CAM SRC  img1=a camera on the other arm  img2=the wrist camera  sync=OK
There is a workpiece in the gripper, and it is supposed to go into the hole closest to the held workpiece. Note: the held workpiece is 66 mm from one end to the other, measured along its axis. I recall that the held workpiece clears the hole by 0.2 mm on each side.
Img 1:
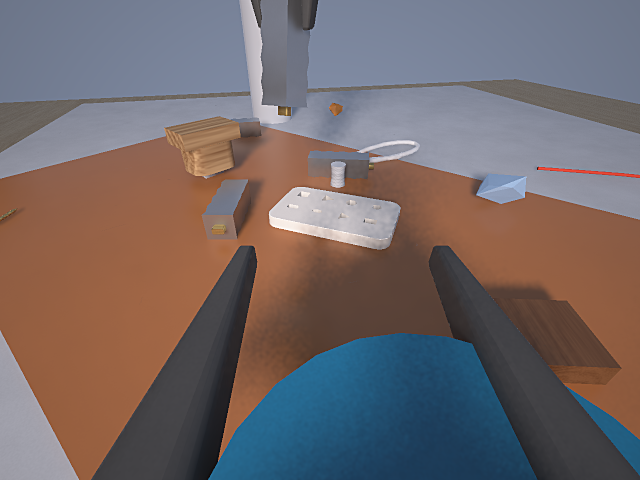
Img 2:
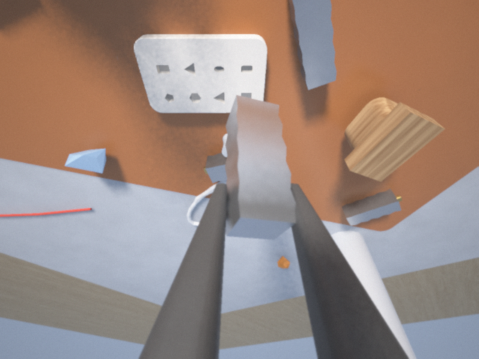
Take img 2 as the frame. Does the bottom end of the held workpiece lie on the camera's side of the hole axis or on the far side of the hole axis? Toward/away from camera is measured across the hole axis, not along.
camera's side
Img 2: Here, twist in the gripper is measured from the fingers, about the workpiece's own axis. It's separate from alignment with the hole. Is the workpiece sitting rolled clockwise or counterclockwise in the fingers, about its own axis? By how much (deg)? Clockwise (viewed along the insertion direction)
16.6 degrees clockwise
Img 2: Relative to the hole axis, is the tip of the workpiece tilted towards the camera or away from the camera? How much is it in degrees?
12.3 degrees towards
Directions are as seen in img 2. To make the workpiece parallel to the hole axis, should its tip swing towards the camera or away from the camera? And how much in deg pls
12.3 degrees away
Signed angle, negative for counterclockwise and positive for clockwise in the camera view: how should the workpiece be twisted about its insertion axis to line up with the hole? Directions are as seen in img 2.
-16.4°
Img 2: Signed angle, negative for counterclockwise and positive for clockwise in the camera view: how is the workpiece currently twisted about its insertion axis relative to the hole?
16.4°
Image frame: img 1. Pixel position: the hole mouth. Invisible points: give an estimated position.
(292, 206)
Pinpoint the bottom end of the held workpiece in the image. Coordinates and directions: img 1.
(284, 115)
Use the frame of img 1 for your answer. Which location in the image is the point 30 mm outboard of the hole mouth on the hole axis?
(290, 170)
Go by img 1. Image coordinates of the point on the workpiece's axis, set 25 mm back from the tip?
(284, 72)
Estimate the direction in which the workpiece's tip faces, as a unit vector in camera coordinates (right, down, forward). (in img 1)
[-0.06, 0.92, 0.40]
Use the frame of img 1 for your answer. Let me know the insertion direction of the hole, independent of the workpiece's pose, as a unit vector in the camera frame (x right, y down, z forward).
[0.00, 0.82, 0.58]
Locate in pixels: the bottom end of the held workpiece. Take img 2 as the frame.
(250, 108)
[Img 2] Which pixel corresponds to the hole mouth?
(247, 69)
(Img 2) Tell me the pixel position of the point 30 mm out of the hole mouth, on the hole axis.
(248, 85)
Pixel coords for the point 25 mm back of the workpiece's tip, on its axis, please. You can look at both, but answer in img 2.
(253, 145)
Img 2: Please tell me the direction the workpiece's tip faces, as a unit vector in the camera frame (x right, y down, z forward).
[-0.02, -0.84, 0.54]
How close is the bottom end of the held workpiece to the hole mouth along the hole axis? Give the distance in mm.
70.4 mm
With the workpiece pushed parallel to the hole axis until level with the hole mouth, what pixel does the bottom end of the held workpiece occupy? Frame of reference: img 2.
(246, 62)
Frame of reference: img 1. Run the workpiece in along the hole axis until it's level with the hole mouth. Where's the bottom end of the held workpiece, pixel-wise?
(290, 209)
